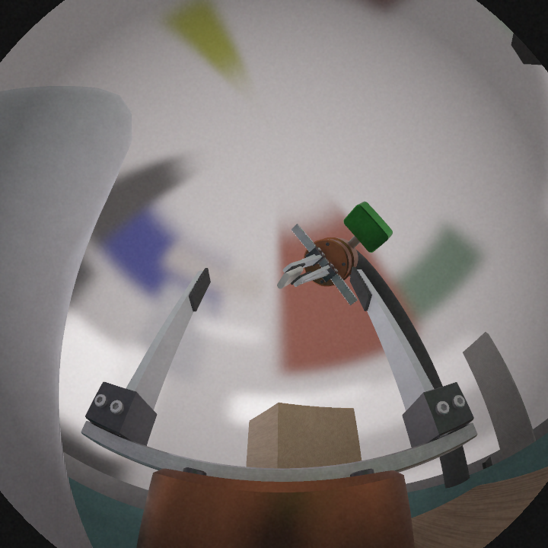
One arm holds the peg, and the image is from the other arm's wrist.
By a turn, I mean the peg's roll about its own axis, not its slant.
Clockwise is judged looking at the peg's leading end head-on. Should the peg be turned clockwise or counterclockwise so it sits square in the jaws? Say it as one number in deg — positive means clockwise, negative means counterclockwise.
16
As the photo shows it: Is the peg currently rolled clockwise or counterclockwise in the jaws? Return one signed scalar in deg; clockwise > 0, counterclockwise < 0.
-16
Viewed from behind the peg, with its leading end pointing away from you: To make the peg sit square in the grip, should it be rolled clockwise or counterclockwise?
Counterclockwise
